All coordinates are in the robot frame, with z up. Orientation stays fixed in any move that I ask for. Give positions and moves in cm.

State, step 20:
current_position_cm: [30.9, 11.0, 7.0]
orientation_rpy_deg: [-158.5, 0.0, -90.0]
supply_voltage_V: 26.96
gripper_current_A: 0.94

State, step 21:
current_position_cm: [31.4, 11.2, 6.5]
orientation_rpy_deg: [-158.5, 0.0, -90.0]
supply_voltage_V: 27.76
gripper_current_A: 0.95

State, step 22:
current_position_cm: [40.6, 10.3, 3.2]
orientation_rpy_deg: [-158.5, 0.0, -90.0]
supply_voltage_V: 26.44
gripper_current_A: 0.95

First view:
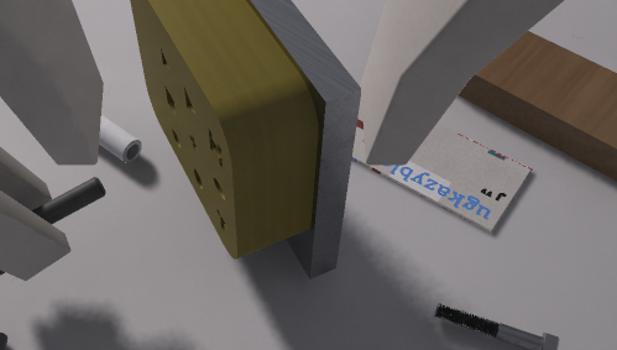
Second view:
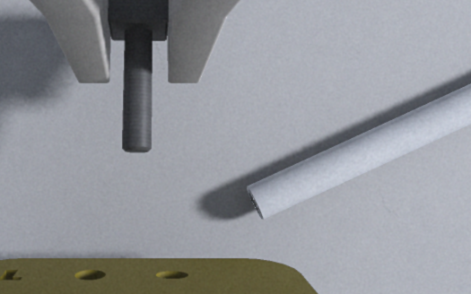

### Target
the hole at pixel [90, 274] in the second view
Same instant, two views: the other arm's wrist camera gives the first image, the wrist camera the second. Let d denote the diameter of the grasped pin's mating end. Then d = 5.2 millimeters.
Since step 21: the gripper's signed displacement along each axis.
[9.2, -0.9, -3.3]
